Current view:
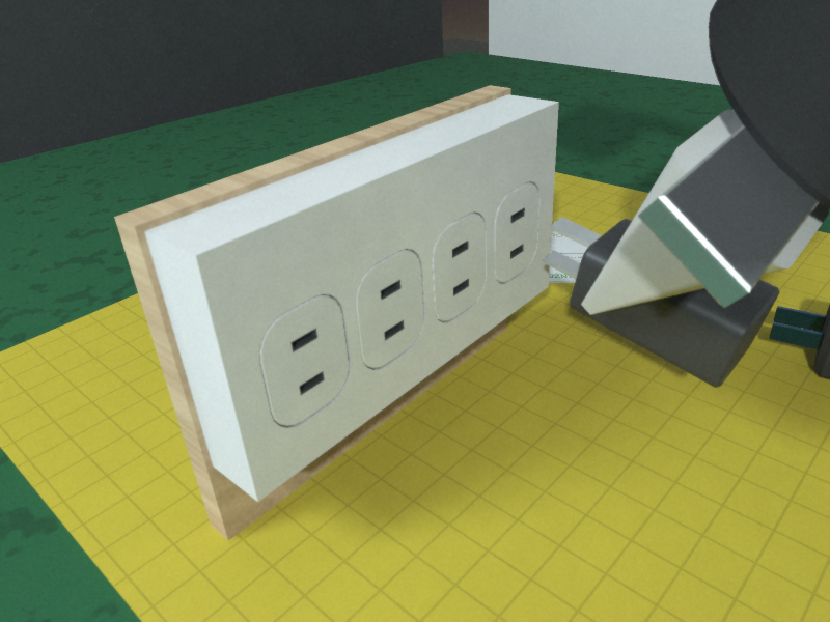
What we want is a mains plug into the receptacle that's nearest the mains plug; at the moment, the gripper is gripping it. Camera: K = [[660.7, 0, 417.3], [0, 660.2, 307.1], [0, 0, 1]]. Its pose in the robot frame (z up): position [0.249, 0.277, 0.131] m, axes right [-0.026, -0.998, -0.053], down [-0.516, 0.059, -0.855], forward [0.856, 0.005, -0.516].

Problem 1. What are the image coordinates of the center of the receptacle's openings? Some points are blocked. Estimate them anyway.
(517, 233)

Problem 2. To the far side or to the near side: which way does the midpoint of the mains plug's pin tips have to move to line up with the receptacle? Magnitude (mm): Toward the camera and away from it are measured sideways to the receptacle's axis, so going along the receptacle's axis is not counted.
1 mm to the far side

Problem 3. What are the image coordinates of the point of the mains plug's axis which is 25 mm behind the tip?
(622, 275)

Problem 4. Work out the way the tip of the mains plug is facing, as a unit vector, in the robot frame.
[0.66, 0.72, 0.20]

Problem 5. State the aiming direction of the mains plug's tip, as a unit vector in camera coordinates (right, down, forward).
[-0.75, -0.47, 0.47]

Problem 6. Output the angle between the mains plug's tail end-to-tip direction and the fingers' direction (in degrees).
63

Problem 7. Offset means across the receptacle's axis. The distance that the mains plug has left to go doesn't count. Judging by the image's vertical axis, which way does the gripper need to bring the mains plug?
Down

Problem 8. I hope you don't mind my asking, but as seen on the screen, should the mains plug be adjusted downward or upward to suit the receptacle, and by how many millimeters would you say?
Downward, 1 mm

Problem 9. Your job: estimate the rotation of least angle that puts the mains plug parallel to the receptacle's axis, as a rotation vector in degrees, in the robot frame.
[-9, 8, 0]

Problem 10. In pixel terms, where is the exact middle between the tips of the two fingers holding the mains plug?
(617, 280)

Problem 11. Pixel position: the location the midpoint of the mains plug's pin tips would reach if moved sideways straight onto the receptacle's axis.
(551, 243)

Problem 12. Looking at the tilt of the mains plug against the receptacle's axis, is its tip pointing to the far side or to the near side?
Near side

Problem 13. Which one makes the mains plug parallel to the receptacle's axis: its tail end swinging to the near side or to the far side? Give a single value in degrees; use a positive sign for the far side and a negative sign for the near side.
-6

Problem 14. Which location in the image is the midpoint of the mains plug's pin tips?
(551, 239)

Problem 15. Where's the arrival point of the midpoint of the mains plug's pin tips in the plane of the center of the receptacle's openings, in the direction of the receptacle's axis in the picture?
(517, 229)

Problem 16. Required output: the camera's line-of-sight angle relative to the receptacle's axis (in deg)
60

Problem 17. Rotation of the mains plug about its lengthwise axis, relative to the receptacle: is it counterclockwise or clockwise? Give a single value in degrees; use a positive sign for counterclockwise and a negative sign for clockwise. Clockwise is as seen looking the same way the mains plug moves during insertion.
3

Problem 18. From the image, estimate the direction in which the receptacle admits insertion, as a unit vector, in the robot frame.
[0.68, 0.73, 0.00]

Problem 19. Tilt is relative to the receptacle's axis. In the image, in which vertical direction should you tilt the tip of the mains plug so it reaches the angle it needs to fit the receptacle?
Down

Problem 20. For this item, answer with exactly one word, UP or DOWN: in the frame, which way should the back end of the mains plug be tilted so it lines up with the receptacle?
UP
